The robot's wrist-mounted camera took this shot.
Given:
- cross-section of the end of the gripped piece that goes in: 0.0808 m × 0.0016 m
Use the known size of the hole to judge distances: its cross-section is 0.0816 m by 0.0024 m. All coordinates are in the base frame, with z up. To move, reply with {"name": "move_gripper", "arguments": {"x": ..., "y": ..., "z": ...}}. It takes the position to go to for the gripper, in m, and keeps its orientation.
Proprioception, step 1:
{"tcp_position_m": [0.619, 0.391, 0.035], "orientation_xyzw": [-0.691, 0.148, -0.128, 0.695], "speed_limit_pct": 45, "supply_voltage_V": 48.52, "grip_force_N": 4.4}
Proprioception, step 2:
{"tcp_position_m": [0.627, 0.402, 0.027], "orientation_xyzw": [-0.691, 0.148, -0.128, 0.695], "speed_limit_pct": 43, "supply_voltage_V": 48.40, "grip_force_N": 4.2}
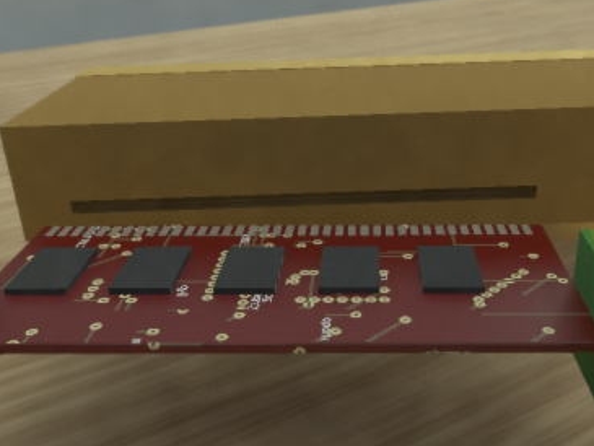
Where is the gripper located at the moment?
[0.627, 0.402, 0.027]
